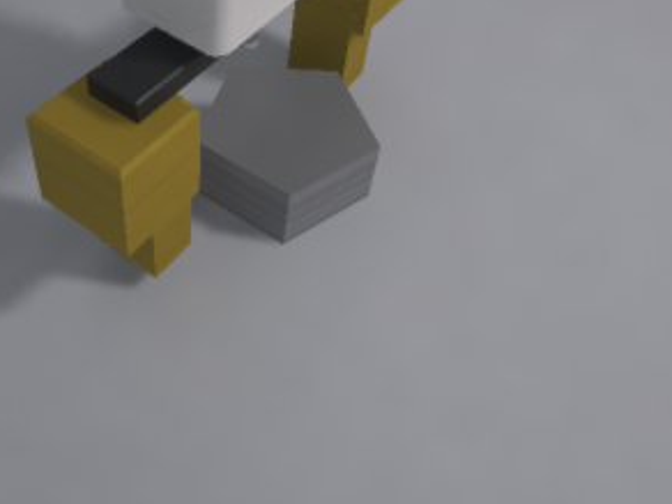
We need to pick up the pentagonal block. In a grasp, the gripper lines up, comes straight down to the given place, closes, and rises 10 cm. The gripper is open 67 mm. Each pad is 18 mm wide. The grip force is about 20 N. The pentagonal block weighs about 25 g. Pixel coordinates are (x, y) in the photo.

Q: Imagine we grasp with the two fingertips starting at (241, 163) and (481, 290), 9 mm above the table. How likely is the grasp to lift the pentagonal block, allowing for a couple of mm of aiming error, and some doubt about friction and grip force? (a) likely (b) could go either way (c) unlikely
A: c
